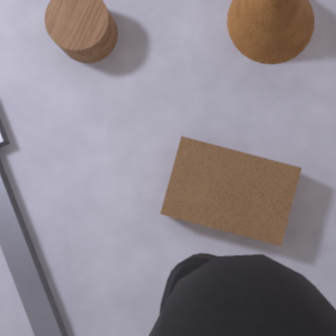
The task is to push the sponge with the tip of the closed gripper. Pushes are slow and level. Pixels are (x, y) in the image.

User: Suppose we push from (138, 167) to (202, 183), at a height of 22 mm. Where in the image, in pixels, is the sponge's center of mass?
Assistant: (231, 192)

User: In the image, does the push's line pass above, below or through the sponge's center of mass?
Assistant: Through it

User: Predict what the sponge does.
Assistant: It slides along with almost no turn.
